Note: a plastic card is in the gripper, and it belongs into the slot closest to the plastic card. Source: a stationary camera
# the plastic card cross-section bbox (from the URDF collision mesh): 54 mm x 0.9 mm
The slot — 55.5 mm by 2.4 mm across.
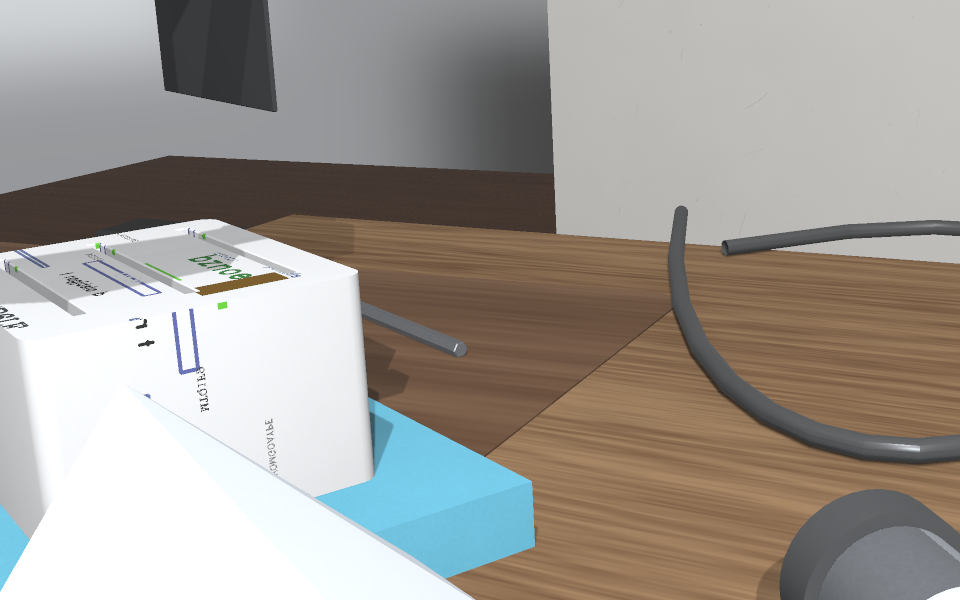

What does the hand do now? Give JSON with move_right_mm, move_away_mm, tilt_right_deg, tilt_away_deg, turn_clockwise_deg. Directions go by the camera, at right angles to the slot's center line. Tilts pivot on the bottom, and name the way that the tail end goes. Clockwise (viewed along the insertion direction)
{"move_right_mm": 0.2, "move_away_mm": -0.1, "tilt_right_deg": 0, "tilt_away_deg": 1, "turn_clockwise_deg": 0}
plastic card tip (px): (216, 100)
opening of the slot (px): (233, 248)
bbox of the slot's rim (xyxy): [177, 227, 298, 273]
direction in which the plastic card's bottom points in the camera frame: [0.05, 0.96, 0.27]
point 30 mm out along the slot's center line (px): (217, 100)
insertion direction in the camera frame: [0.05, 0.96, 0.26]
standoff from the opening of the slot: 30.0 mm
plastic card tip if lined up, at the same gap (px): (217, 100)
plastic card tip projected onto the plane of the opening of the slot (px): (232, 248)
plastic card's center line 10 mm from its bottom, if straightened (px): (210, 48)
